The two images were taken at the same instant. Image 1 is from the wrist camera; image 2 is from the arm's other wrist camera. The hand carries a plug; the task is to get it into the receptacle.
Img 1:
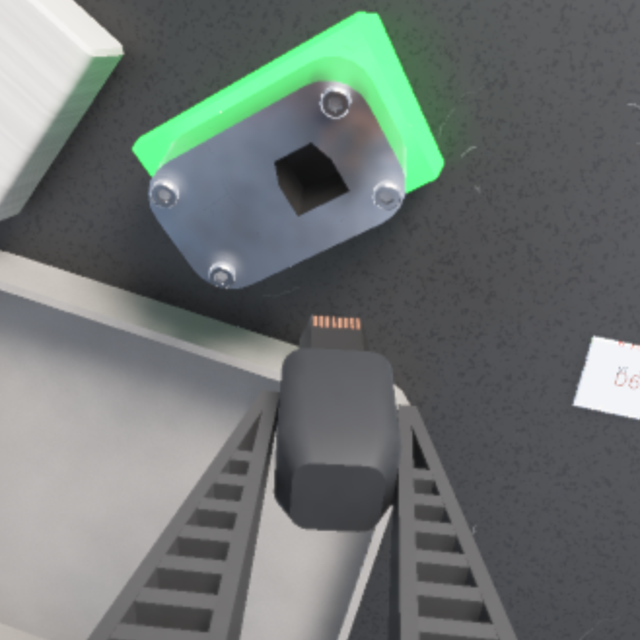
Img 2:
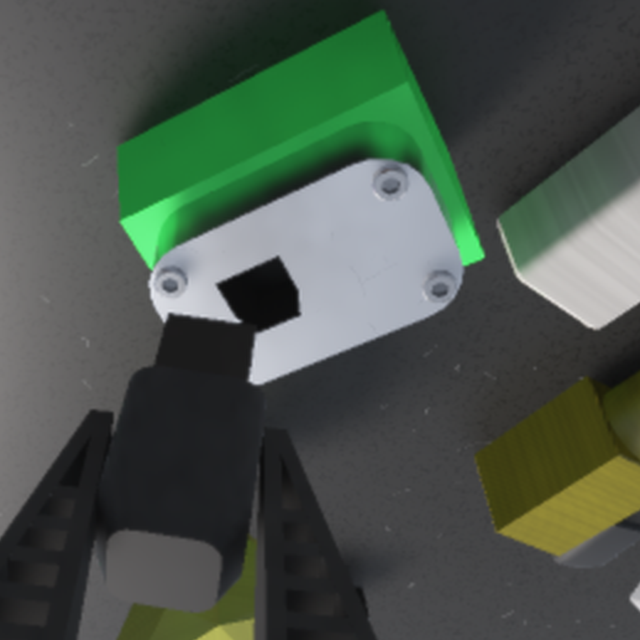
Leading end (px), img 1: (333, 346)
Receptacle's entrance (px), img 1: (308, 178)
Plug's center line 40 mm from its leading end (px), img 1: (336, 491)
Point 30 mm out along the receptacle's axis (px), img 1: (293, 246)
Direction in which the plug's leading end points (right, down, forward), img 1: [-0.01, -0.56, 0.83]
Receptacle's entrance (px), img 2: (262, 297)
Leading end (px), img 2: (208, 353)
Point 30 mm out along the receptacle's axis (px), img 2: (261, 396)
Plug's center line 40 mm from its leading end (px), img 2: (164, 562)
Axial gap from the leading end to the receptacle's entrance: 40.3 mm
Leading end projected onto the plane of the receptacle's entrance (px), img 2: (220, 222)
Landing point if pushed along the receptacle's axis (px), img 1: (346, 243)
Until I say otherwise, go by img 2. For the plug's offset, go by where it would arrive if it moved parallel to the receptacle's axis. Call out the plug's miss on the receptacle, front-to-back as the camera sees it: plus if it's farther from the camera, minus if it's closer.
-14.9 mm
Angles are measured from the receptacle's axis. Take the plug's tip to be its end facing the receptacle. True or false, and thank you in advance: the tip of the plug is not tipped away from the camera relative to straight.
True
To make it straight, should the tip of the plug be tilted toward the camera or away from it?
The tip should be tilted 3° away from the camera.
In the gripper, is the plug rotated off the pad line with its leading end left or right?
Right
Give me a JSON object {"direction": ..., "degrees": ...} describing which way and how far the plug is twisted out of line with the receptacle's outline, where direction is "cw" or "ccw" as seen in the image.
{"direction": "cw", "degrees": 34}
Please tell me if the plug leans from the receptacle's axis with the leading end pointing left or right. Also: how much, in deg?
Right, 5°
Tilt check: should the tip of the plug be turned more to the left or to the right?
left
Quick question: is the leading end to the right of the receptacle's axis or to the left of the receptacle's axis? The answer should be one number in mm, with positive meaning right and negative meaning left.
-8.3
